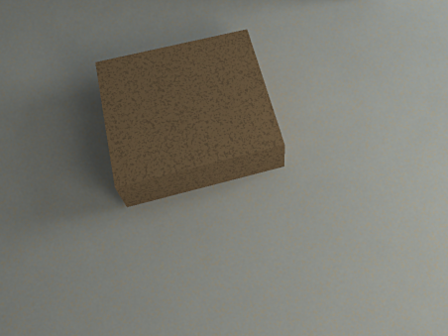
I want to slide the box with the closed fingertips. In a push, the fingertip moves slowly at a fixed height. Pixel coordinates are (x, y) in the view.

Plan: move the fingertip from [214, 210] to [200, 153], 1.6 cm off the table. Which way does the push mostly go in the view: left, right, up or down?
up

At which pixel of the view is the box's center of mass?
[189, 114]

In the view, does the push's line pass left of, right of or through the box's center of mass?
Through it

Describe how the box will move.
It slides along with almost no turn.
